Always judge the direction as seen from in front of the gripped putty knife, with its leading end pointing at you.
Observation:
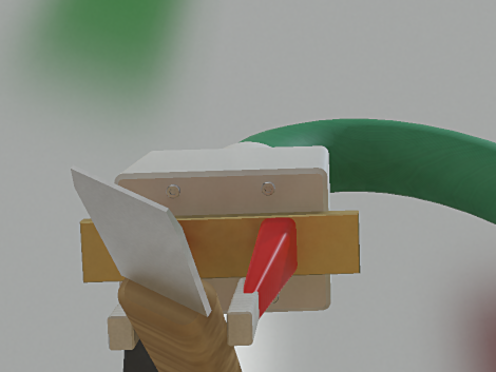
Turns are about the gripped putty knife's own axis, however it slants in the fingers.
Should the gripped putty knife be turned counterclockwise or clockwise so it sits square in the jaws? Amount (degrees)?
counterclockwise, 28°
